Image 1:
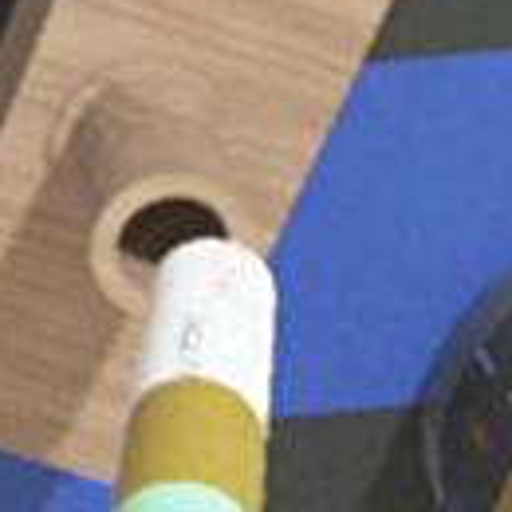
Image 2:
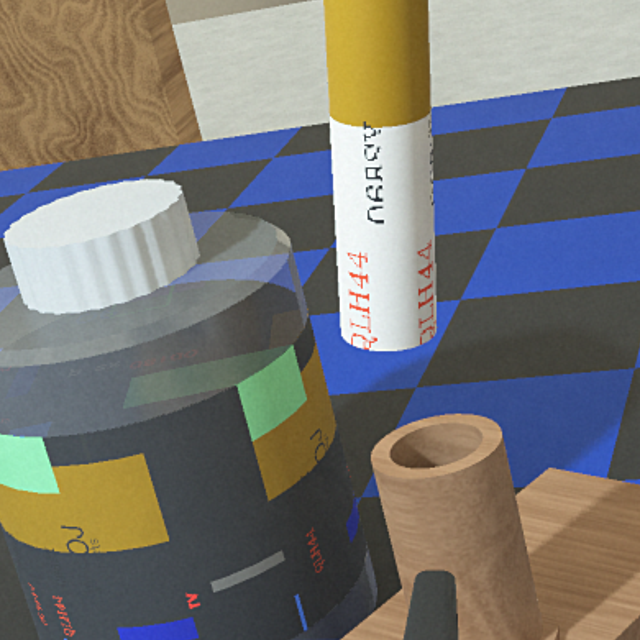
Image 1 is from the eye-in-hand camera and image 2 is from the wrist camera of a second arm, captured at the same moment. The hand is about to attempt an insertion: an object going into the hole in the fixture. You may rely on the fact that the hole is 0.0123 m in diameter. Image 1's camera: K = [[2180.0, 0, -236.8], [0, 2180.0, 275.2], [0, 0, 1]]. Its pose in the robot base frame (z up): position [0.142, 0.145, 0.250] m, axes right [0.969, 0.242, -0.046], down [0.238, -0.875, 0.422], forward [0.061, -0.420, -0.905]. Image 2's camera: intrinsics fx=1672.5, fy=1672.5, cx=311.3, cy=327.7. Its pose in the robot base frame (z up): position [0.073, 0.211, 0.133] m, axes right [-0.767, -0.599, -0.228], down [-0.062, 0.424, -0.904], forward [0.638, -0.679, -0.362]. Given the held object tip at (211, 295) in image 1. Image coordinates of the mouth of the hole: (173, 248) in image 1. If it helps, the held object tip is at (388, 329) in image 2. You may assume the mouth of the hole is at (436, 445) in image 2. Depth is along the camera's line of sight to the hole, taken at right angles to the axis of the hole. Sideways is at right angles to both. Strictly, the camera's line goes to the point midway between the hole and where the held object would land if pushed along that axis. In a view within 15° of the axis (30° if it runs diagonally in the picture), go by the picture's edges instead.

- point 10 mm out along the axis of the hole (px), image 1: (185, 289)
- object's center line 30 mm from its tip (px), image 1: (193, 444)
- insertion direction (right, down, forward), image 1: [0.05, -0.42, 0.91]
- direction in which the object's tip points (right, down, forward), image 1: [0.23, -0.42, 0.88]
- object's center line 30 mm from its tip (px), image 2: (379, 97)
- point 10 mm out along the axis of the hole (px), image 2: (420, 375)
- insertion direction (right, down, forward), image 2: [0.23, 0.90, 0.36]
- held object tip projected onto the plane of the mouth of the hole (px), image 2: (418, 456)
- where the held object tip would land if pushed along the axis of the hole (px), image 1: (187, 222)
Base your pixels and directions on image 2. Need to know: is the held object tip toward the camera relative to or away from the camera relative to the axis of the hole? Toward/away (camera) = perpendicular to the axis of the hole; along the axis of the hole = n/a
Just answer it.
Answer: toward
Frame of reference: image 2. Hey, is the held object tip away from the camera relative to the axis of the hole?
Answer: no
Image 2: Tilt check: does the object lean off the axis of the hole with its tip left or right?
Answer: left
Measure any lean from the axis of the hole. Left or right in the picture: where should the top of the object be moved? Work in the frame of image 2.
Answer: Left
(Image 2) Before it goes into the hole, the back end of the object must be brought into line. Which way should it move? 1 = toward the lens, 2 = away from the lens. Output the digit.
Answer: 2
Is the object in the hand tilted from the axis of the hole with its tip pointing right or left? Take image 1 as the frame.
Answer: right
